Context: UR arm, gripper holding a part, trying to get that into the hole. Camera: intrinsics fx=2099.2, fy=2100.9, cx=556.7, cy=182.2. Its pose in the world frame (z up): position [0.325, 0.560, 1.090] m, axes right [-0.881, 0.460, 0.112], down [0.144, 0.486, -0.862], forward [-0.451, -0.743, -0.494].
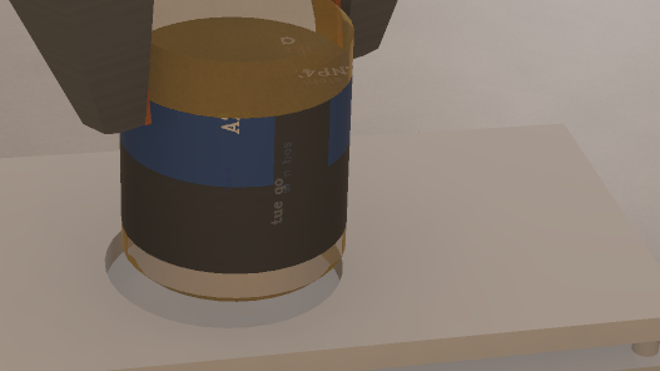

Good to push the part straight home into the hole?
No. Shift the part 0.0016 m left and 0.0020 m to the far side. Then push it straight in.

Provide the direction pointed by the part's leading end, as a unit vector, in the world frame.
[-0.02, 0.03, -1.00]

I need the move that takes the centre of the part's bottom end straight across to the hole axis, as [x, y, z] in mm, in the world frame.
[0.8, -2.5, 0.0]

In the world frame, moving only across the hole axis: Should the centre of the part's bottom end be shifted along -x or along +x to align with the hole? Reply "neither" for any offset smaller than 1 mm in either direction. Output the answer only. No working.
neither

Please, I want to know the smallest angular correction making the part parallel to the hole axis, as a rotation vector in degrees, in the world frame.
[-2, -1, 0]

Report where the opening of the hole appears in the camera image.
[225, 261]

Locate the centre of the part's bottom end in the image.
[234, 248]

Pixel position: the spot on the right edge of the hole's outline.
[342, 265]

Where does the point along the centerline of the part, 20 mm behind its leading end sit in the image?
[235, 150]

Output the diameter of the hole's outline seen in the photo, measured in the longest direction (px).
237

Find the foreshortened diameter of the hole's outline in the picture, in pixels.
126

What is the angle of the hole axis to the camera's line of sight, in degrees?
57.5

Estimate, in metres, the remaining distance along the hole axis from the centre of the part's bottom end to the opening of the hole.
0.0041 m

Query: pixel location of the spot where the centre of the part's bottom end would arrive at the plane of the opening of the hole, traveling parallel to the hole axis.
[233, 268]
